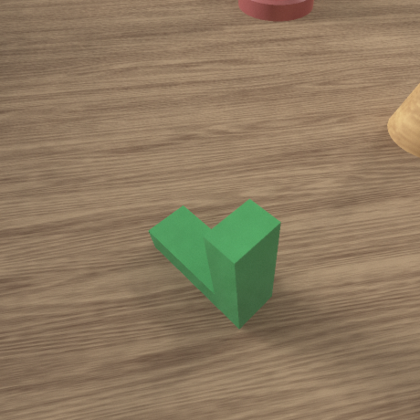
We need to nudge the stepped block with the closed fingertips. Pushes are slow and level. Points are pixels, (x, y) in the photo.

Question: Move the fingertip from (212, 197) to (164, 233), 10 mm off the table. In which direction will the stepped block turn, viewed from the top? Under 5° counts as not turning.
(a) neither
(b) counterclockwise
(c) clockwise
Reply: b
